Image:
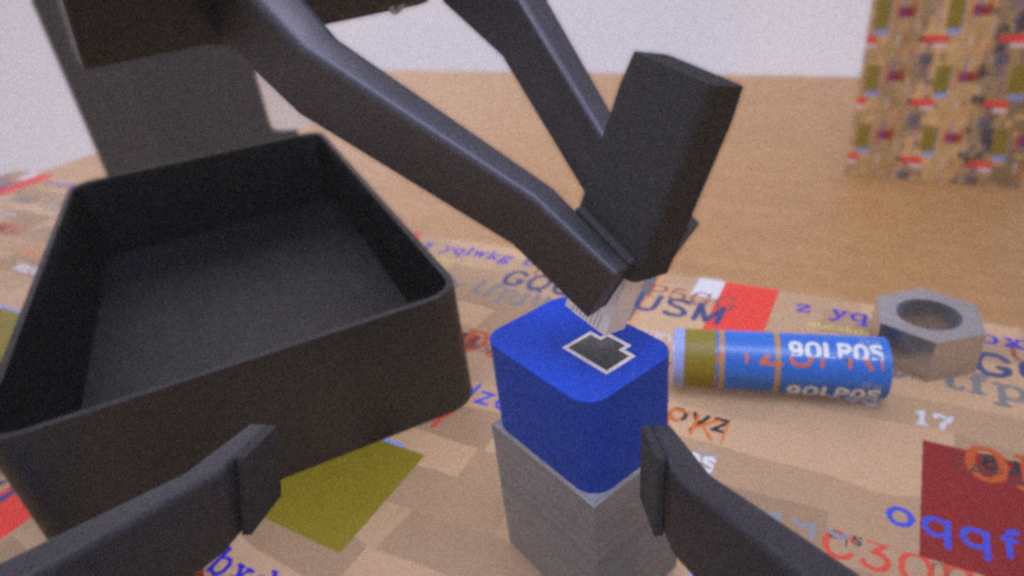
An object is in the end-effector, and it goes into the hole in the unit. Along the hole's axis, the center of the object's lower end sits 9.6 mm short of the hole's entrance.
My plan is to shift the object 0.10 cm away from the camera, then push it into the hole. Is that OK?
Not yet. Tilt the object's top 20.1° left, pivoting on its tip. Turn it 3.5° clockwise, as seen from its top. Then make that move, and push it straight in.
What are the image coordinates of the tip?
(594, 317)
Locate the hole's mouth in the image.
(598, 351)
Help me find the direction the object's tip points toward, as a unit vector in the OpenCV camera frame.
[-0.25, 0.84, 0.49]
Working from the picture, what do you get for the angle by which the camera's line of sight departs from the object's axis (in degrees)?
60.0°
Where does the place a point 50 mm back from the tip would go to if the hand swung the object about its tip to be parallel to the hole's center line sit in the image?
(581, 74)
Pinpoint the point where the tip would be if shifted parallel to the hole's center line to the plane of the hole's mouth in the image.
(596, 354)
